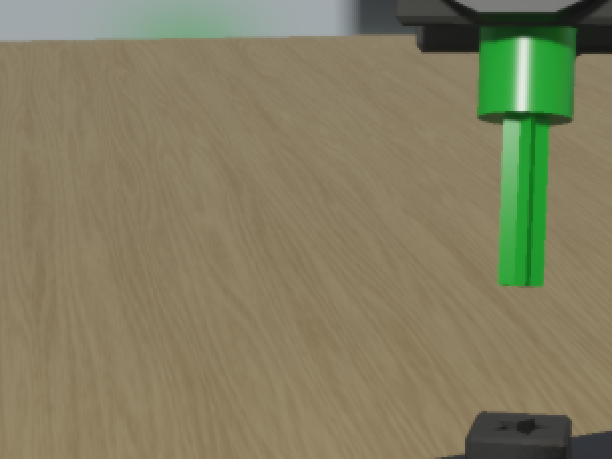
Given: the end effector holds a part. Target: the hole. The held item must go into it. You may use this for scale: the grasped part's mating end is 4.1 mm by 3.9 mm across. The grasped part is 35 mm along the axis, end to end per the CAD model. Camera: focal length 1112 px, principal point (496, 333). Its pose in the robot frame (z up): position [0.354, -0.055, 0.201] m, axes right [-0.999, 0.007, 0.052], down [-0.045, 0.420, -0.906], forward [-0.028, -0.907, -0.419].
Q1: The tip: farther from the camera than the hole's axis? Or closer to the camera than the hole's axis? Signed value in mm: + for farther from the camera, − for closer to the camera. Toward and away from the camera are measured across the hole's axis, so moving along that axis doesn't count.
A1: 0.8
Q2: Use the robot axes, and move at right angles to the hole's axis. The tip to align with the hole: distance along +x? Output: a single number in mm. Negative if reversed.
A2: -0.4
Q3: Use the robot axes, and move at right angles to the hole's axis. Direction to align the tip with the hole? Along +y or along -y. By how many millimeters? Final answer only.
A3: 0.8 mm +y
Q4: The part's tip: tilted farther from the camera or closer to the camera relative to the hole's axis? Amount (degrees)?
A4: 10.9° closer
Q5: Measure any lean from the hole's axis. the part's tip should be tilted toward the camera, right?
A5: no
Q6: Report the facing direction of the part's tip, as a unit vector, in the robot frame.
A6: [-0.01, 0.40, -0.91]
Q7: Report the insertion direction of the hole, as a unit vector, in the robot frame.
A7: [-0.03, 0.23, -0.97]
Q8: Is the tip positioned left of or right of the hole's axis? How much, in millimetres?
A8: 0.4 mm left
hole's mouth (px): (520, 425)
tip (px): (519, 286)
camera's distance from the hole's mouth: 9.8 cm
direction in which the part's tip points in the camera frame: [-0.04, 1.00, 0.02]
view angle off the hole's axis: 73.5°
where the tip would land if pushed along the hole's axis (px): (516, 422)
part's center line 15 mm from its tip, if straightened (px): (523, 109)
